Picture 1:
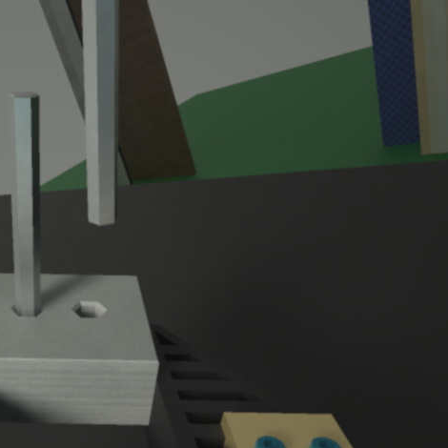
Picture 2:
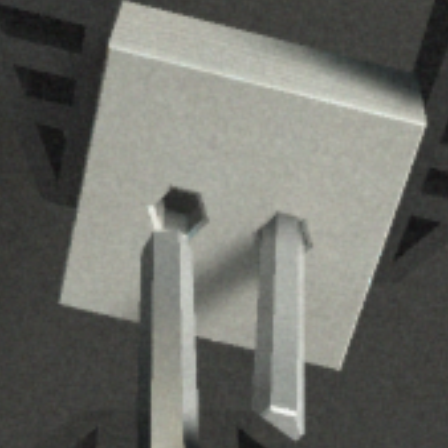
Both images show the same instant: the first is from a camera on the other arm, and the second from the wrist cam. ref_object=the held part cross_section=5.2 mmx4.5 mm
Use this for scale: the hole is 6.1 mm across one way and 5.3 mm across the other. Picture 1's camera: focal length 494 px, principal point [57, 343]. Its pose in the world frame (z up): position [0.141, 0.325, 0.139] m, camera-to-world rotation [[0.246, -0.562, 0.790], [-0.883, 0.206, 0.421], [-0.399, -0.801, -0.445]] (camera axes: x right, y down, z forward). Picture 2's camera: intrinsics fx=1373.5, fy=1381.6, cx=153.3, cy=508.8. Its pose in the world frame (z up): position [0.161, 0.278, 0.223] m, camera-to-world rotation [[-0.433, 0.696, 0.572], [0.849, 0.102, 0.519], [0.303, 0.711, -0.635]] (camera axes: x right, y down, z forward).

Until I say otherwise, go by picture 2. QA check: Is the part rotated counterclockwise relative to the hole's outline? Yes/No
Yes
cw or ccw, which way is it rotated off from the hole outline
ccw
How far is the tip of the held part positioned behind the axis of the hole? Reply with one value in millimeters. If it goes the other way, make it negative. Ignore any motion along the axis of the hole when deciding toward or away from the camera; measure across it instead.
-6.3
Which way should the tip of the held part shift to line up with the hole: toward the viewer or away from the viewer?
Away
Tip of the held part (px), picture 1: [103, 220]
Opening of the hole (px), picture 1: [89, 309]
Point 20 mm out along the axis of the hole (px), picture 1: [94, 217]
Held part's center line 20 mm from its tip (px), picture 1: [101, 94]
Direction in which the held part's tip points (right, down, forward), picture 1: [0.07, 0.80, 0.59]
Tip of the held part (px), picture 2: [166, 249]
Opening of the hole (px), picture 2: [178, 214]
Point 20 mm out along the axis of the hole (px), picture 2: [164, 294]
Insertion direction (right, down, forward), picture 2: [0.09, -0.60, 0.80]
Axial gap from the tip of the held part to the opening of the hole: 21.9 mm
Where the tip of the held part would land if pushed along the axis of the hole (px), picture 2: [181, 163]
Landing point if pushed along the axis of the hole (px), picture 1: [95, 325]
